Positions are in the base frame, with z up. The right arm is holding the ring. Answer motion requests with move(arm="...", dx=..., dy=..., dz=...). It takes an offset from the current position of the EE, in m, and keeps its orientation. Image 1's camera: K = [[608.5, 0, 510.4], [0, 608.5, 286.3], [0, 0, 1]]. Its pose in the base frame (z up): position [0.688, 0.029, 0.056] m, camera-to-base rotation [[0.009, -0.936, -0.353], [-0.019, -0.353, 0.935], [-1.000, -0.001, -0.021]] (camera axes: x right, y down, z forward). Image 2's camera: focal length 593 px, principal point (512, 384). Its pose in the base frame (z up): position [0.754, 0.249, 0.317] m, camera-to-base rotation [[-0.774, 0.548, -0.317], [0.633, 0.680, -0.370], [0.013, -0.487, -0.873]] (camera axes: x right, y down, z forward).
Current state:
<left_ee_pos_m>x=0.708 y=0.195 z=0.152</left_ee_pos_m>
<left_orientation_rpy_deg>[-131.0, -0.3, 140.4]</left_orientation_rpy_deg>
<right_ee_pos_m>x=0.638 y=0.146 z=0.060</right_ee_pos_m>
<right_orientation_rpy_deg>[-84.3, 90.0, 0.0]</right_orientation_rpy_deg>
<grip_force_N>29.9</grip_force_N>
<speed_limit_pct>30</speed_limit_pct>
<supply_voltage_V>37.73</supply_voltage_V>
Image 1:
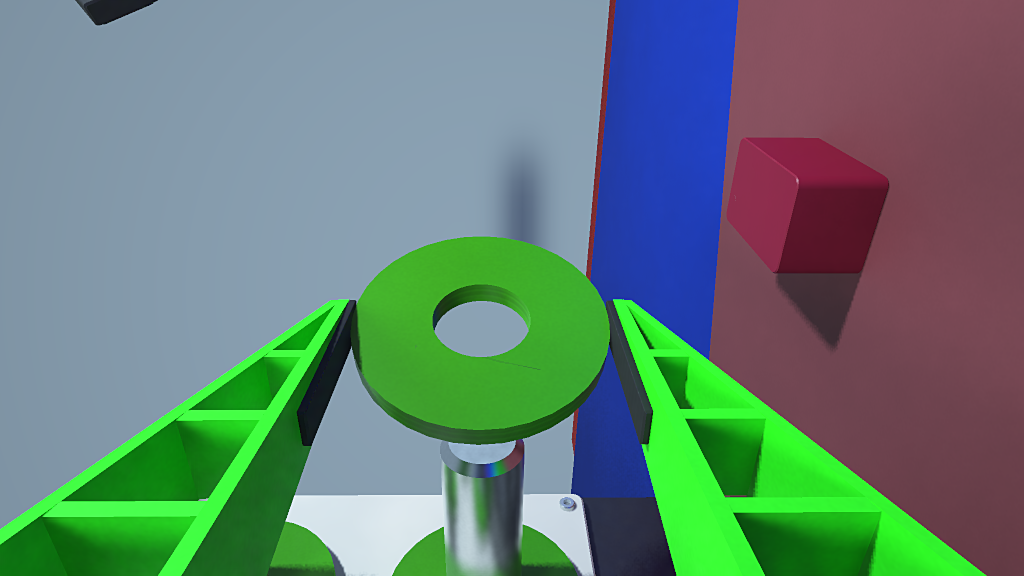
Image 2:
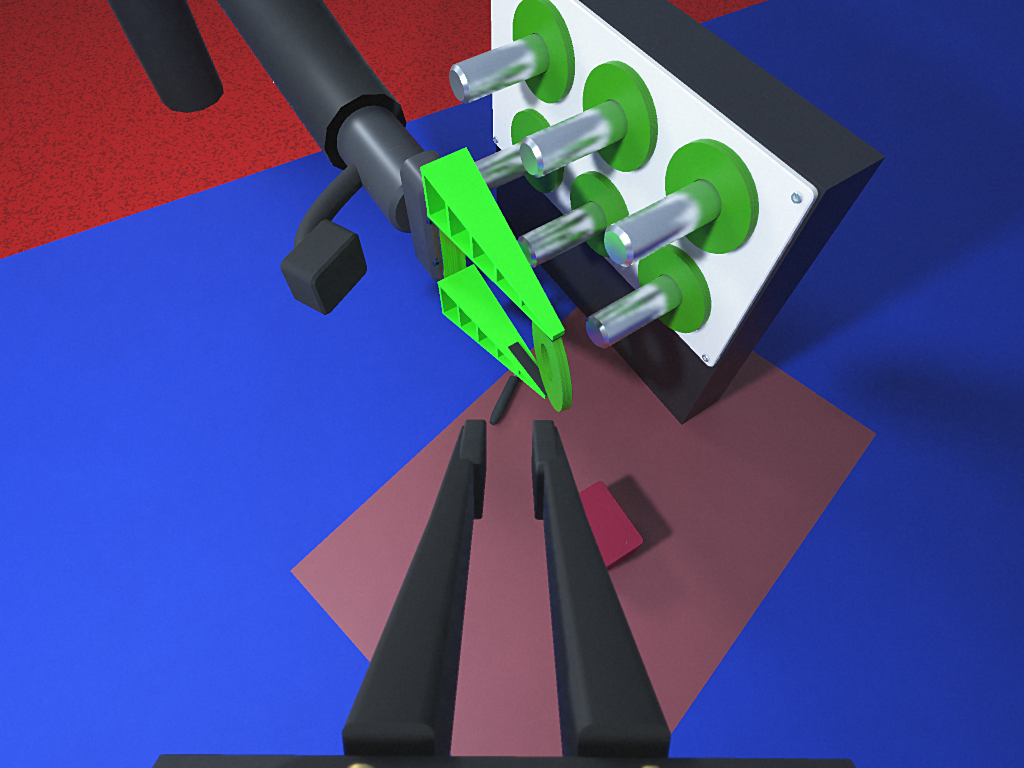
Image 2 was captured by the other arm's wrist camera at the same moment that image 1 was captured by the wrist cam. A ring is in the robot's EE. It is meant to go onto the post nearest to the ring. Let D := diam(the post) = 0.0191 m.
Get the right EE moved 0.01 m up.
move(arm="right", dx=0.000, dy=0.000, dz=0.010)
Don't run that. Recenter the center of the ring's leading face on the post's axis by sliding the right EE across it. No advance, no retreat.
move(arm="right", dx=0.000, dy=-0.002, dz=0.000)
